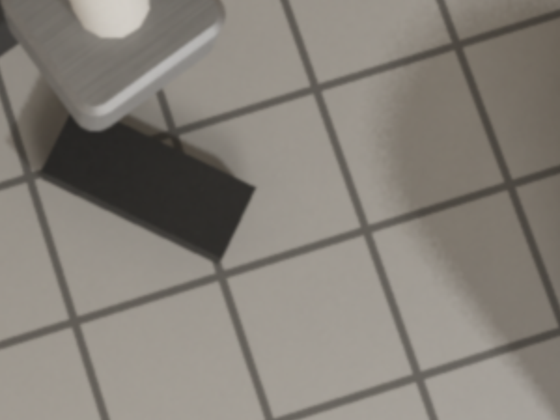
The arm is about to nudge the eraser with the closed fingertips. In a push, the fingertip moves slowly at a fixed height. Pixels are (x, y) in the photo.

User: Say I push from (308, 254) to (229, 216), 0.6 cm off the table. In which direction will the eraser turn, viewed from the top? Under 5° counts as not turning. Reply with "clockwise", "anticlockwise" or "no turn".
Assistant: no turn
